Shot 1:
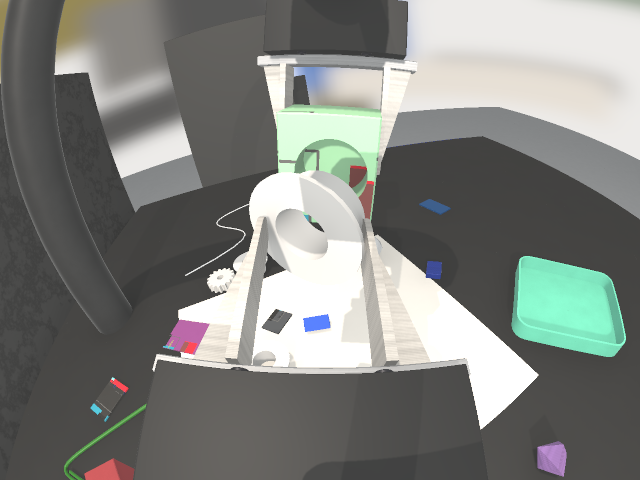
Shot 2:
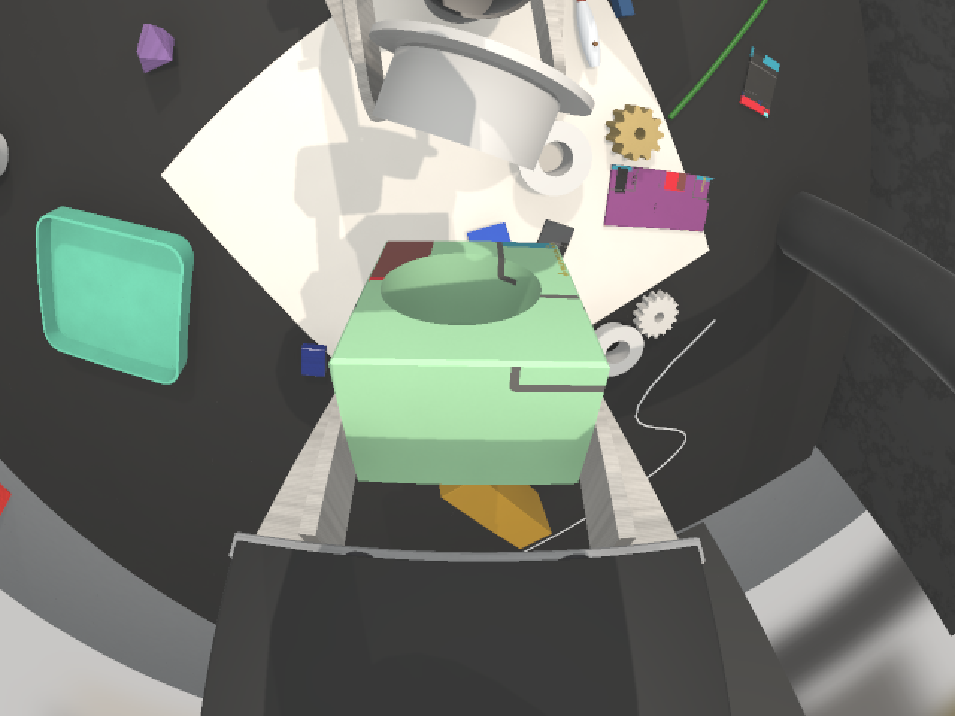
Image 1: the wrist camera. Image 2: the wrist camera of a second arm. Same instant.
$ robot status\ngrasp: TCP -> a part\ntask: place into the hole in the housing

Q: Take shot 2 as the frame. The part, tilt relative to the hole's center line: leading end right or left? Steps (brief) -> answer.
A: Leading end at (453, 140)
10 mm back along its center line: (469, 100)
If it were straight, that would be at (453, 97)
The difference has a component of 15.3 px right
At about 4.57 px/mm, that's 15.3 / 4.57 = 3.3 mm
Its rear end leans asin(3.3 / 10) = 19° that way, so its leading end points left
=> left

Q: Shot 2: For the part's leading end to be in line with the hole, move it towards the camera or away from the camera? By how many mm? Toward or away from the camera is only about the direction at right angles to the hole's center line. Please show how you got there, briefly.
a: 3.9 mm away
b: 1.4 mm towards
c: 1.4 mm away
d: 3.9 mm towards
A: Shot 2: leading end at (453, 140), hole at (460, 283)
Shot 1: leading end at (323, 210), hole at (330, 174)
Let g be the gap along the axis, d the offset away from shot 2's camera, and s the offset to the right in shot 2
s ≈ -1.9 mm
In shot 2 it looks 32.6 mm out along the axis: 0.9 g + 0.44 d = 32.6
In shot 1 it looks 15.5 mm out along the axis: 0.37 g + 0.87 d + 0.32 s = 15.5
Solving: g = 34.3 mm, d = 3.9 mm
=> d

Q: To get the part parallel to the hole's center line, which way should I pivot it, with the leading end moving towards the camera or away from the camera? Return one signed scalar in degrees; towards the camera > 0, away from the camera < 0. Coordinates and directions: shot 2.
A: -7

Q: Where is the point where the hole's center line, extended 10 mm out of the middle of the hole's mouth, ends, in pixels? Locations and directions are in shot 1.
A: (327, 181)

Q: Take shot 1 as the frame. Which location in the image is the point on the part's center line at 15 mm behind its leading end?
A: (306, 229)

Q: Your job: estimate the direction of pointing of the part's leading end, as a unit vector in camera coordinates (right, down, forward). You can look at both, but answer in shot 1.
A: [0.48, -0.57, 0.66]

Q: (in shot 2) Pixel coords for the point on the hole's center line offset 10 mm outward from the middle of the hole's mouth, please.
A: (461, 245)

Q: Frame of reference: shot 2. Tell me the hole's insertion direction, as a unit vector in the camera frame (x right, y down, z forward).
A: [-0.02, 0.81, 0.59]

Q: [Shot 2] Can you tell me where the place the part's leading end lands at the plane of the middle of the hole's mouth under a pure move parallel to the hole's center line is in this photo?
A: (453, 276)

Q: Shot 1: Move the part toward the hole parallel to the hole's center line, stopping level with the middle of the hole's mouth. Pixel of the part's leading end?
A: (333, 182)
